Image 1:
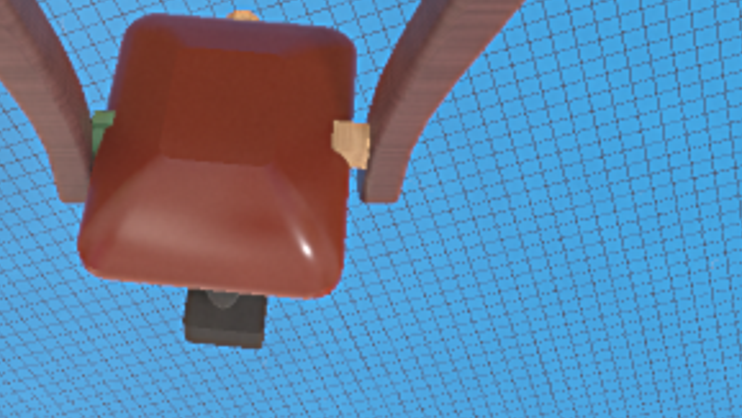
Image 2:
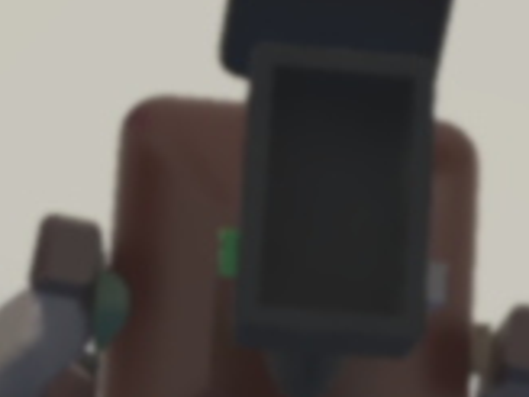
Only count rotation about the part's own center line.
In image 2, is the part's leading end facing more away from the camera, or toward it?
toward
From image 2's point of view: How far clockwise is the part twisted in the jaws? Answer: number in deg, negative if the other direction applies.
-7
